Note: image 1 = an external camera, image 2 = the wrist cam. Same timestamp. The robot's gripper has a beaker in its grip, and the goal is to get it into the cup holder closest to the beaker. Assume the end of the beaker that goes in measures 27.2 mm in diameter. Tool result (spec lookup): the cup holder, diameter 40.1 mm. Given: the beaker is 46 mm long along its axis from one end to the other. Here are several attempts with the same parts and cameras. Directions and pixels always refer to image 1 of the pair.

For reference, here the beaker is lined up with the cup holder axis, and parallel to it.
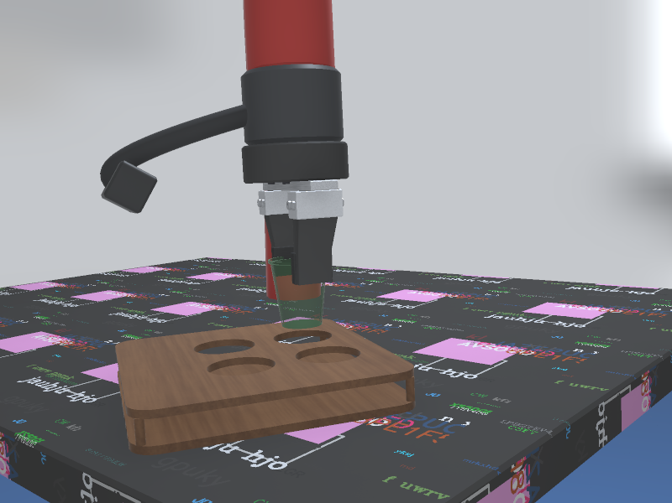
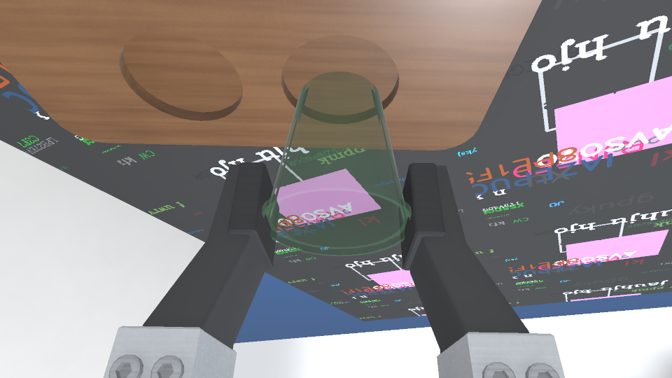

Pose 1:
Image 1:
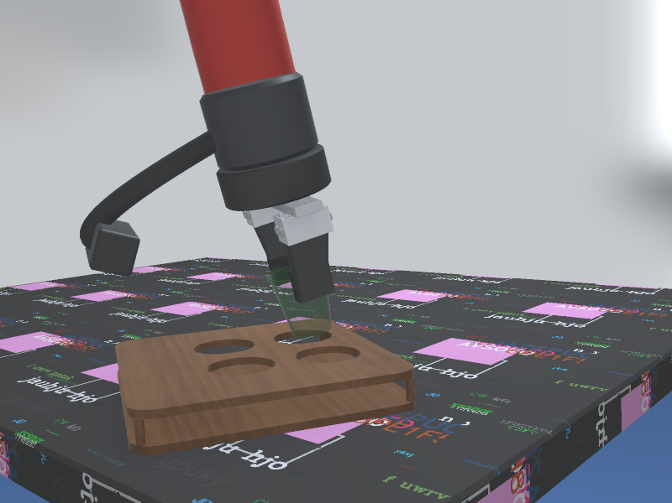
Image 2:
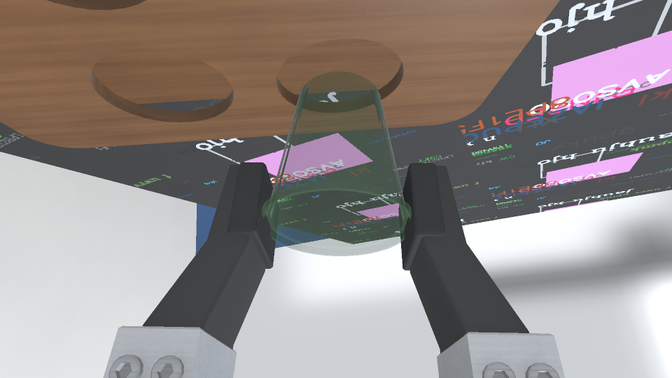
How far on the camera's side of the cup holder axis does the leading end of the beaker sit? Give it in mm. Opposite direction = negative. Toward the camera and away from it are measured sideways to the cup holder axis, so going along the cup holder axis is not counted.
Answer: -1.9
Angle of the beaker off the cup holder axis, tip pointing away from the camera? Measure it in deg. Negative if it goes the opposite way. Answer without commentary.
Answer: +10
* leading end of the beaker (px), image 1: (312,330)
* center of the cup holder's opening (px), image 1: (302,336)
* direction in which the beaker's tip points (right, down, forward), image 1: [0.23, 0.93, 0.29]

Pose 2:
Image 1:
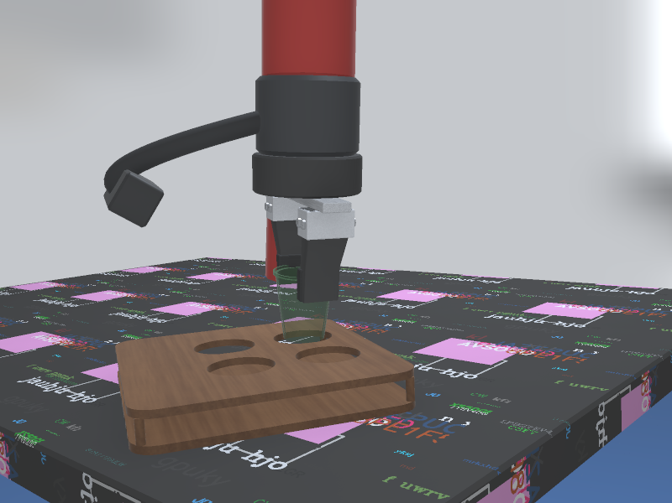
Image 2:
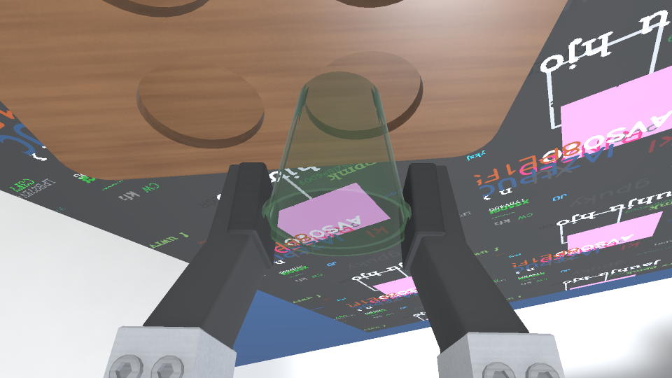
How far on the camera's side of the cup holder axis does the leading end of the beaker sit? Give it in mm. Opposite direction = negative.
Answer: +8.6
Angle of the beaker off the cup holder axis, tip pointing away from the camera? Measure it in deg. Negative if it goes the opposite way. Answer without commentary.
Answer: +6
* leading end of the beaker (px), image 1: (303,336)
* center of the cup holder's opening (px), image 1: (302,336)
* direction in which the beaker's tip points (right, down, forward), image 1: [-0.02, 0.98, 0.20]
